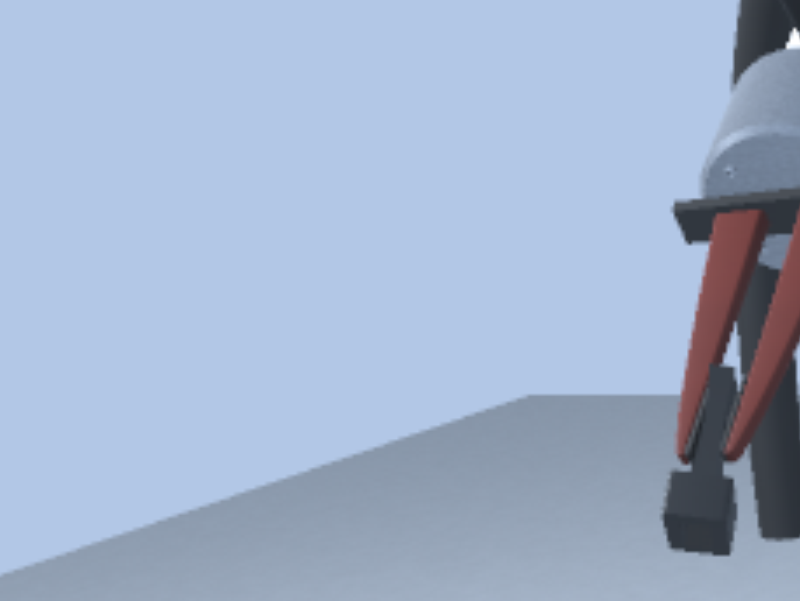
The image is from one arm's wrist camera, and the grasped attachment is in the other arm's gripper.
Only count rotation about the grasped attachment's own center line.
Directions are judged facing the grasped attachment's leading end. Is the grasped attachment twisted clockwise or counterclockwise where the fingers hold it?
clockwise
